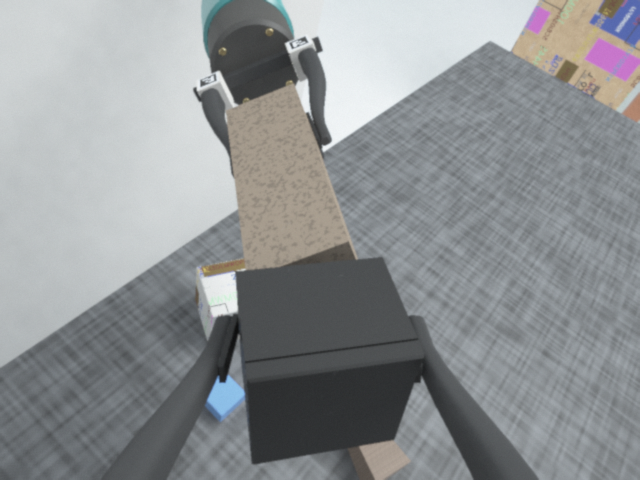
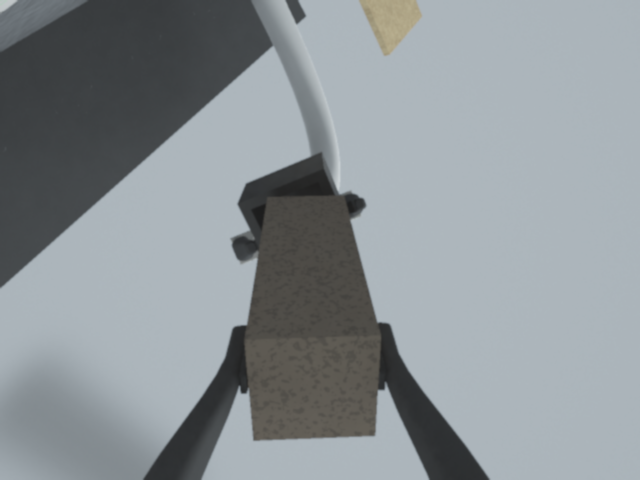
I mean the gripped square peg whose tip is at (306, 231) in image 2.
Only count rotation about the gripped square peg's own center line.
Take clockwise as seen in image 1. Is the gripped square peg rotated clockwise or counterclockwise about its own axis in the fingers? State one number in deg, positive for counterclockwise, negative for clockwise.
0

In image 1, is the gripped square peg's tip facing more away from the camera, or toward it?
toward
